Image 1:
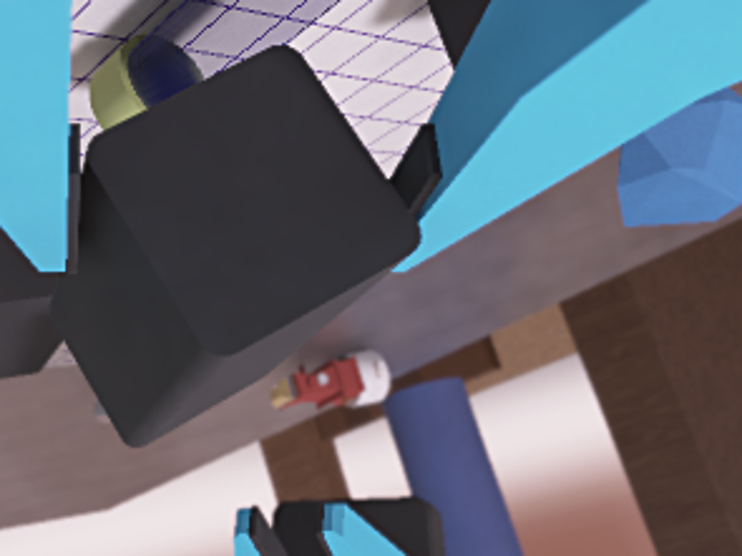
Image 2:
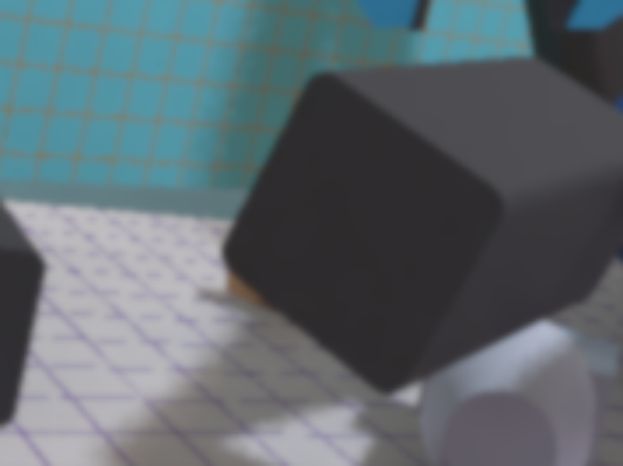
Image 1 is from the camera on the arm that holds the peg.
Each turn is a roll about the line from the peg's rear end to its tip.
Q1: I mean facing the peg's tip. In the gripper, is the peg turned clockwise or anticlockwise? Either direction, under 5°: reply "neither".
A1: clockwise
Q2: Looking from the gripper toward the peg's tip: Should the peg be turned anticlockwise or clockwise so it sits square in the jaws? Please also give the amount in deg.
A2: clockwise, 30°
